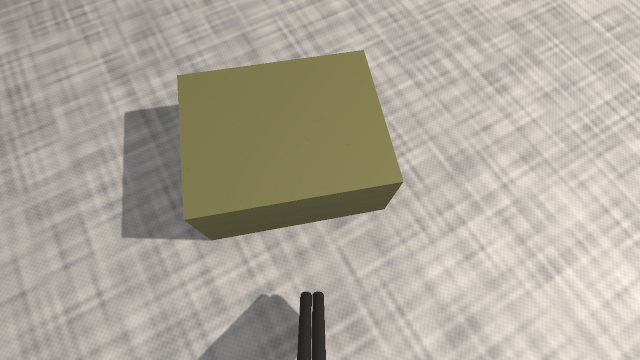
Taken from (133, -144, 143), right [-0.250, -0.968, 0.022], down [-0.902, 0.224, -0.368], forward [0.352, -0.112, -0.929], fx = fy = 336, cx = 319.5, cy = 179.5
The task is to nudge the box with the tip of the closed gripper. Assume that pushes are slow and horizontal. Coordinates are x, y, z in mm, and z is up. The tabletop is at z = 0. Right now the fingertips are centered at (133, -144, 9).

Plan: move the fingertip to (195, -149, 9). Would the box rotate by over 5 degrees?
No

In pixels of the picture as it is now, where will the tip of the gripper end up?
(289, 161)

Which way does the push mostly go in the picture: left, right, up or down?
up

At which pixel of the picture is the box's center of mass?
(286, 146)

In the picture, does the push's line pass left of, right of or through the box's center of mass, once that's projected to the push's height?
Through it

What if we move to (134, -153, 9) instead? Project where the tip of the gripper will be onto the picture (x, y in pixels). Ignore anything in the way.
(335, 304)

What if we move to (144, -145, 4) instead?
(307, 283)
